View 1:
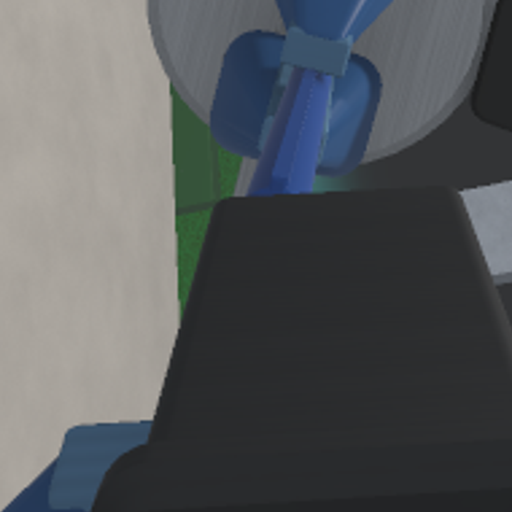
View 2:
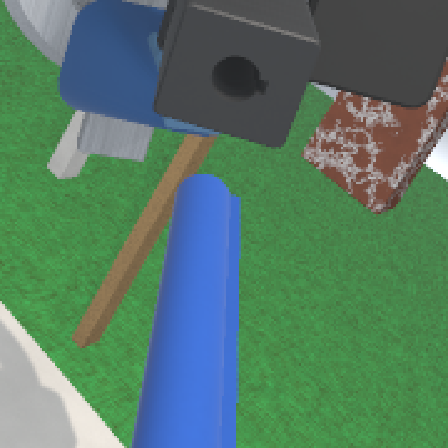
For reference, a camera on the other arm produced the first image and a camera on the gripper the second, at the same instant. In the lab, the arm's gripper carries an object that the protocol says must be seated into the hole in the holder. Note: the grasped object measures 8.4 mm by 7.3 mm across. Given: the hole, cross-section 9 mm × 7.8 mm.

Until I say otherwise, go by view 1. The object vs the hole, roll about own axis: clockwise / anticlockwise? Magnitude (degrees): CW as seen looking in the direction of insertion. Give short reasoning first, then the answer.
Across its tip, its midline runs from (238, 216) to (304, 229)
Matched to the hole, that would run from (237, 223) to (305, 221)
So it's rolled about 13° anticlockwise
Final answer: anticlockwise, 13 deg
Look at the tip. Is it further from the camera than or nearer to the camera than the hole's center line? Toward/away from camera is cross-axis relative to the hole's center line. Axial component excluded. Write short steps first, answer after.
View 1: tip at (271, 222), hole at (342, 325)
View 2: tip at (203, 197), hole at (235, 79)
Let g be the gap along the axis, d the offset away from view 1's camera, and s the offset to the right in view 1
s ≈ -6.8 mm
In view 1 it looks 10.1 mm out along the axis: 0.51 g - 0.86 d - 0.07 s = 10.1
In view 2 it looks -4.8 mm across the axis (right is positive): -0.97 d + 0.26 s = -4.8
Solving: g = 24.1 mm, d = 3.1 mm
Final answer: further
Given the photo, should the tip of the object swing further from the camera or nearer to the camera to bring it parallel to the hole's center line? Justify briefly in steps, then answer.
Tip at (271, 222)
50 mm back along its center line: (306, 97)
If it were straight, that would be at (289, 82)
The difference has a component of 13.9 px further from the camera
At about 6.04 px/mm, that's 13.9 / 6.04 = 2.3 mm
Its tail end leans asin(2.3 / 50) = 3° that way, so its tip points nearer to the camera
Final answer: further
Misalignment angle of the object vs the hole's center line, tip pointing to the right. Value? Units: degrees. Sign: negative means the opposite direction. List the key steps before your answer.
Tip at (271, 222)
50 mm back along its center line: (306, 97)
If it were straight, that would be at (289, 82)
The difference has a component of 17.5 px to the right
At about 6.13 px/mm, that's 17.5 / 6.13 = 2.9 mm
Its tail end leans asin(2.9 / 50) = 3° that way, so its tip points to the left
Final answer: -3
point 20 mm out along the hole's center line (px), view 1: (338, 212)
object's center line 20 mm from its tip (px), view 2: (193, 290)
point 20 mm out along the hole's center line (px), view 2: (238, 141)
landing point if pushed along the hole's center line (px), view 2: (206, 113)
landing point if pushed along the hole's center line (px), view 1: (254, 362)
